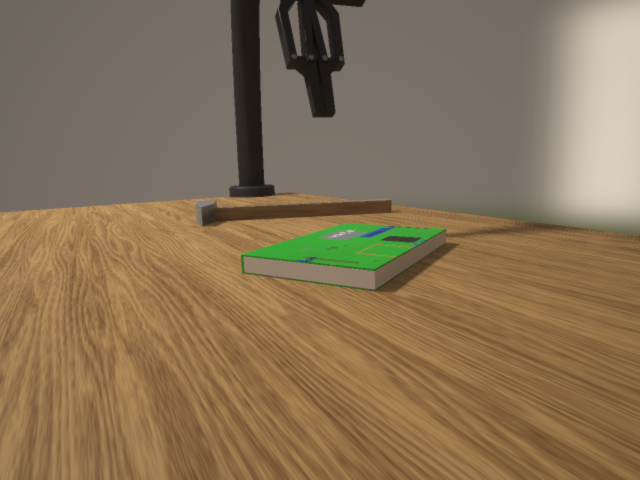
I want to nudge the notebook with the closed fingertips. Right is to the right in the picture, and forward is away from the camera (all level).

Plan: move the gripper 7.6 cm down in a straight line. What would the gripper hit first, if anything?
Nothing
